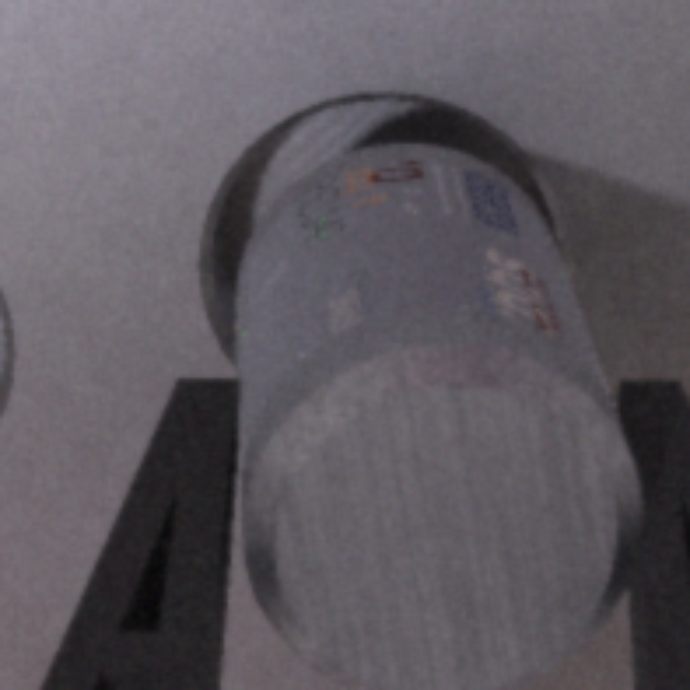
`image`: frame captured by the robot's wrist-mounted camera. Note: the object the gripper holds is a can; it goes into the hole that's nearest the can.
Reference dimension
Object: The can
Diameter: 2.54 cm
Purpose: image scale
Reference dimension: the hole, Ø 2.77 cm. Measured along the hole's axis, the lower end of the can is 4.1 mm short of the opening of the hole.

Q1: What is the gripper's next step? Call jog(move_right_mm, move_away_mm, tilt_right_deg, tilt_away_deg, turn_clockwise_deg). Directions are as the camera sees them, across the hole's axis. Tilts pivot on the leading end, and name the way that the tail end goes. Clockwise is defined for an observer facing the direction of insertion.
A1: jog(-1.1, 0.1, -5, 0, 0)
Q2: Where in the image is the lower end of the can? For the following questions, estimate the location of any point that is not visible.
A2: (399, 288)
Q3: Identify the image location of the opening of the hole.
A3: (385, 269)
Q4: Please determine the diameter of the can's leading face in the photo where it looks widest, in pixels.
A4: 275 px
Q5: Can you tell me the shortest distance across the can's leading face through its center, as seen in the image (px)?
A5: 252 px
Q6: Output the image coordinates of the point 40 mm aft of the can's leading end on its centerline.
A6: (445, 539)
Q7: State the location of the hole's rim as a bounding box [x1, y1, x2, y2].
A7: [211, 104, 559, 429]
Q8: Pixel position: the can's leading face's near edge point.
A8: (405, 159)
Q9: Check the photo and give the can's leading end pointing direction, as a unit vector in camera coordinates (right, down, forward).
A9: [-0.09, -0.28, 0.95]
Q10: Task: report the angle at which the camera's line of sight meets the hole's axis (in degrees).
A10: 22.2°
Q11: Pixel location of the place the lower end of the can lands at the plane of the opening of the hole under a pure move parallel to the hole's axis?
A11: (399, 268)
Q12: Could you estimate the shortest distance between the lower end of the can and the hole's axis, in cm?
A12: 0.12 cm
